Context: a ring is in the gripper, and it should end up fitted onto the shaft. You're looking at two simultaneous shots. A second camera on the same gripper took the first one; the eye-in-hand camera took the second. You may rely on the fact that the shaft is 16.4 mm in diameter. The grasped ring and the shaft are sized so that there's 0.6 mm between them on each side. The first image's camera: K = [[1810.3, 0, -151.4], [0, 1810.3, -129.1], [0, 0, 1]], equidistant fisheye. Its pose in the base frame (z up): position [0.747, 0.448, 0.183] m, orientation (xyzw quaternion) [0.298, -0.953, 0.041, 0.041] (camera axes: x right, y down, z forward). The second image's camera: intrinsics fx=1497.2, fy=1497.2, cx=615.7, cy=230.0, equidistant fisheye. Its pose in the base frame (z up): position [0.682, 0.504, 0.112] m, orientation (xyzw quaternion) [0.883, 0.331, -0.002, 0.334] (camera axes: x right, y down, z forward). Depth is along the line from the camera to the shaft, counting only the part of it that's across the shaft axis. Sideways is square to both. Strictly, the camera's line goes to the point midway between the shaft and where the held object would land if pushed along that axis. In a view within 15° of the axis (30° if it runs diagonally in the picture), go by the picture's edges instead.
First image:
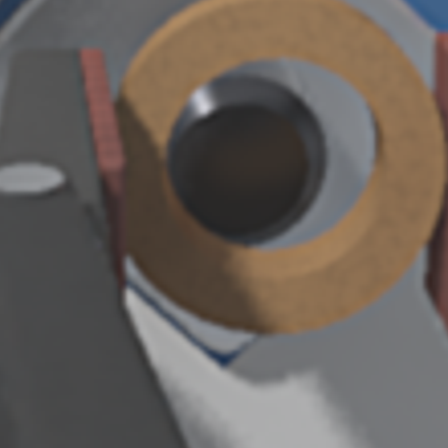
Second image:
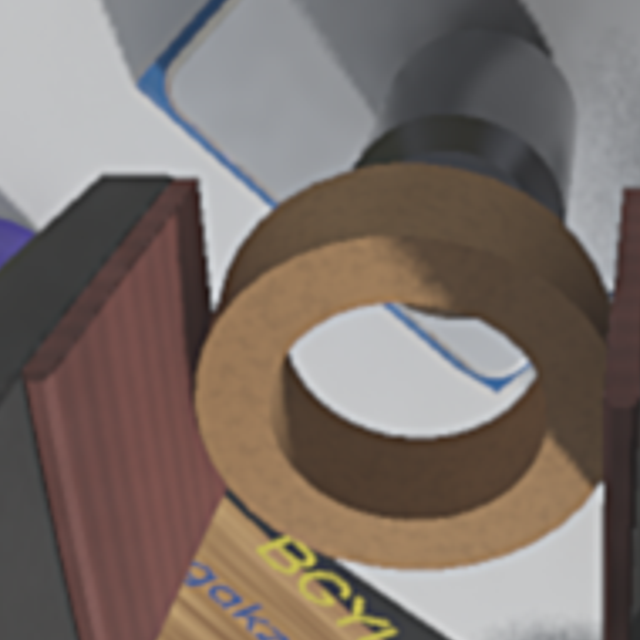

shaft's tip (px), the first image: [239, 170]
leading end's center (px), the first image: [269, 146]
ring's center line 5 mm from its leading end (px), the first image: [272, 159]
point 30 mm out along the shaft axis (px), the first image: [285, 304]
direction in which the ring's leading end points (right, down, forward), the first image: [0.18, -0.05, 0.98]
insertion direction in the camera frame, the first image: [0.09, -0.16, 0.98]
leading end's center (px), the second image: [414, 335]
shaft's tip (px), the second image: [449, 232]
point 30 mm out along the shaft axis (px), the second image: [384, 471]
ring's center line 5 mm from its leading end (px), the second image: [411, 380]
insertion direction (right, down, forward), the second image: [0.02, -0.42, 0.91]
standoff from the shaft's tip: 7.2 mm
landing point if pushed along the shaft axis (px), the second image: [428, 287]
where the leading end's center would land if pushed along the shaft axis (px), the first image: [259, 121]
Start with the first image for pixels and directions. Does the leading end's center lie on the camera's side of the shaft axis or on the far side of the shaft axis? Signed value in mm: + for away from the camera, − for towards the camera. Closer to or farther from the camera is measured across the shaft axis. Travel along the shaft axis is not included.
-3.6
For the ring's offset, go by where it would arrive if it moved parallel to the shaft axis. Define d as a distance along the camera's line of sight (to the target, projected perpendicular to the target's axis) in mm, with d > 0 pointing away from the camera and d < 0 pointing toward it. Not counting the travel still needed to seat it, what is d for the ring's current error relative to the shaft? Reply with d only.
-3.6
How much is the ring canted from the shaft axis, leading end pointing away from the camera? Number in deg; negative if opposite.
8
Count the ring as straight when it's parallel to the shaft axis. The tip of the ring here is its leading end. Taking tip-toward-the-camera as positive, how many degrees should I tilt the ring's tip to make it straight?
8 degrees
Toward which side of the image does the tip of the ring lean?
Right
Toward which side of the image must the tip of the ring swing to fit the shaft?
Left
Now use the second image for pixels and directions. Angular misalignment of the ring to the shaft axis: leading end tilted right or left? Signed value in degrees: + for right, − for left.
-6
